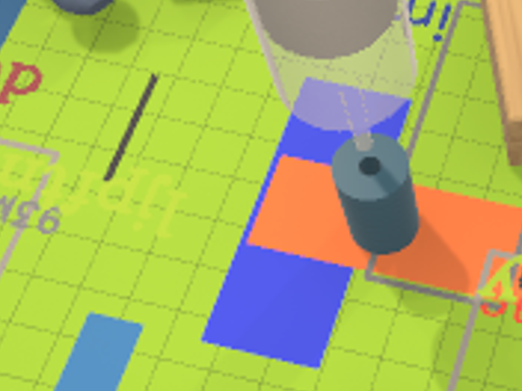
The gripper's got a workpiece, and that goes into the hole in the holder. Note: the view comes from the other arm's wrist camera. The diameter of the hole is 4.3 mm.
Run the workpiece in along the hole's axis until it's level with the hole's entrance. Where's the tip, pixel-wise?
(367, 158)
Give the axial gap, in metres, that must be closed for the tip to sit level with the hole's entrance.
0.005 m
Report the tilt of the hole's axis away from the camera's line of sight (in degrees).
32°
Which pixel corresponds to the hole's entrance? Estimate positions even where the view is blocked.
(369, 166)
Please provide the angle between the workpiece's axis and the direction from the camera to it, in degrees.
34°
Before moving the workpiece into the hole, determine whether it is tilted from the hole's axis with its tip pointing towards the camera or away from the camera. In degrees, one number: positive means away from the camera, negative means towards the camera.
0
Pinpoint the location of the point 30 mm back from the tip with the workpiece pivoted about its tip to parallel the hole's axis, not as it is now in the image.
(338, 41)
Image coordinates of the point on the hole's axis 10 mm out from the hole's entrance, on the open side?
(362, 136)
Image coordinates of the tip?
(364, 144)
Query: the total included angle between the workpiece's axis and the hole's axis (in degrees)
0°
